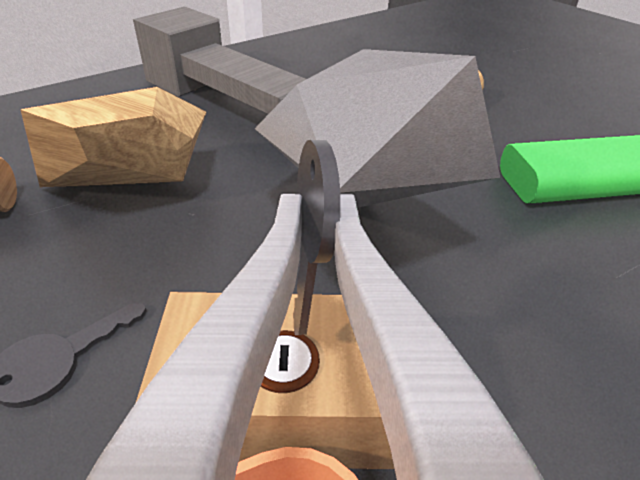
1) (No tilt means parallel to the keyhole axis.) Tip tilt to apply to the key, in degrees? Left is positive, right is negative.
-6°

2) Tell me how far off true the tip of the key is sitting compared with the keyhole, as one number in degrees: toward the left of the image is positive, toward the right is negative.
6°

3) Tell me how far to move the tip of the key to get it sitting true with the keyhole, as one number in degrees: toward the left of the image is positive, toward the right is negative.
-6°

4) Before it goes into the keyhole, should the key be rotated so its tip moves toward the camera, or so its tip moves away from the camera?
It should be rotated so its tip moves away from the camera.

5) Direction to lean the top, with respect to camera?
Toward the camera.

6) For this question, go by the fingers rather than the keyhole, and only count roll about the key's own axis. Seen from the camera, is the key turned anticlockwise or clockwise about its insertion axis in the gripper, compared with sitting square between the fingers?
Anticlockwise

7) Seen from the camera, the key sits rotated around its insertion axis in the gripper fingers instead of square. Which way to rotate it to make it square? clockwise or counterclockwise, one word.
clockwise

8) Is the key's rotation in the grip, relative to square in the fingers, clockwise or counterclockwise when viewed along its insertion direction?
Counterclockwise

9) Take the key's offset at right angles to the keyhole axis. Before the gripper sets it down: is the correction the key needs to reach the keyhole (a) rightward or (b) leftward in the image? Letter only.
b

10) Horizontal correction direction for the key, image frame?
left

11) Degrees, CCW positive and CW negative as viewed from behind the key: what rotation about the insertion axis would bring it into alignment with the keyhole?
-12°

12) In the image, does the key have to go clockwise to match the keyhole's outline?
Yes.

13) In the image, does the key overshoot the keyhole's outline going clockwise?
No.

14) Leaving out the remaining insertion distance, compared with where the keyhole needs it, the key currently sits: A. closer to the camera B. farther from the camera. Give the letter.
B

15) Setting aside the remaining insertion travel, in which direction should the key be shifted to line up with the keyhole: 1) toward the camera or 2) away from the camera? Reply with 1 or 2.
1

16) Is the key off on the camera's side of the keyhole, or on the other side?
the other side
